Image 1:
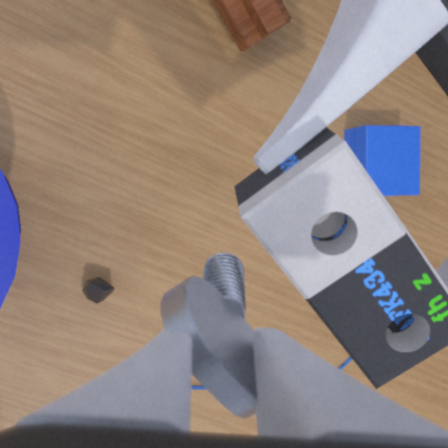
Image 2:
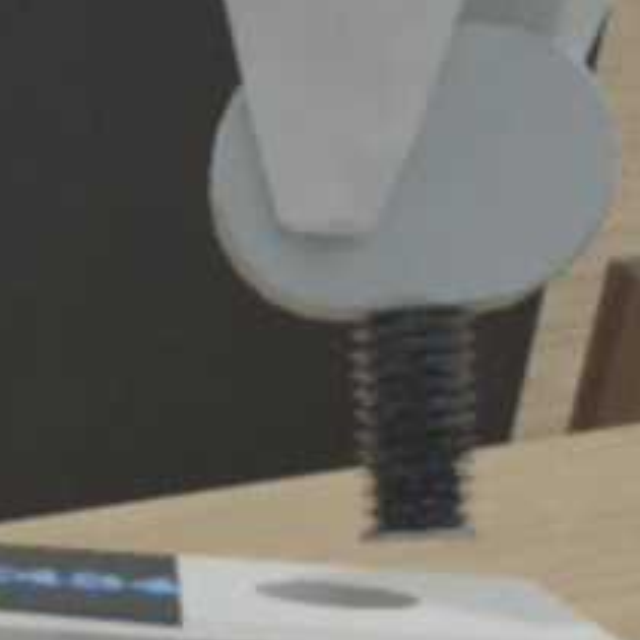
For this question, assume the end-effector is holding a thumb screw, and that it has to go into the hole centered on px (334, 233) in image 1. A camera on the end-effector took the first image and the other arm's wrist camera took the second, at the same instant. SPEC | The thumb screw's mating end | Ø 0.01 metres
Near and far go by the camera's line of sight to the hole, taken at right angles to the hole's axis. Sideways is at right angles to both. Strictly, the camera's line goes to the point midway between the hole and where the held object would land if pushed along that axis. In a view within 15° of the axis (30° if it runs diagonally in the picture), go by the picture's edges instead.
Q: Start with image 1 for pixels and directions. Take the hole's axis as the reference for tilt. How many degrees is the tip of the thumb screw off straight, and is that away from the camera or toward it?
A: 9°, toward the camera
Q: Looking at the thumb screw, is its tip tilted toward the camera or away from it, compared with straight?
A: toward
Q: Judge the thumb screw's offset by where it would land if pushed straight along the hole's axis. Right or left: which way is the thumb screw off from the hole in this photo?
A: It's off to the left.
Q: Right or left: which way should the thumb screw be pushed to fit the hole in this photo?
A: It should be pushed to the right.
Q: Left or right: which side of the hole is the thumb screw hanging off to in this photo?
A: left
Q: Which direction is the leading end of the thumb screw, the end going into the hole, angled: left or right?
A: right
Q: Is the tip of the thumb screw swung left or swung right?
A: It's swung right.
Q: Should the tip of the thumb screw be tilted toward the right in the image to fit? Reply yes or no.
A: no
